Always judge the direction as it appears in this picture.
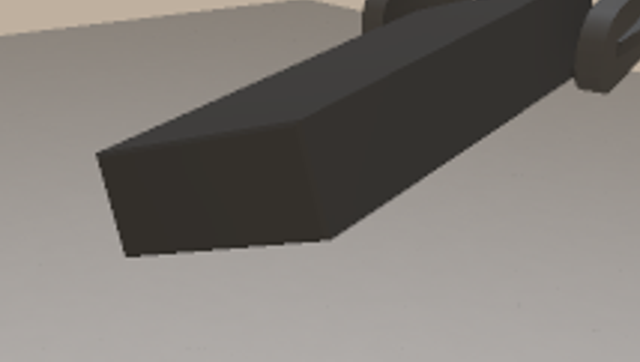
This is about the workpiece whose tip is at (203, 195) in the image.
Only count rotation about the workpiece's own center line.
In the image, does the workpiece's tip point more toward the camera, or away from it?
toward

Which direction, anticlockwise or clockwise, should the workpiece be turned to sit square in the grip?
clockwise

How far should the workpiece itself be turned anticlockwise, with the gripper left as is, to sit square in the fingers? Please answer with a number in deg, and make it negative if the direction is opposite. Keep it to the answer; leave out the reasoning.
-19.2
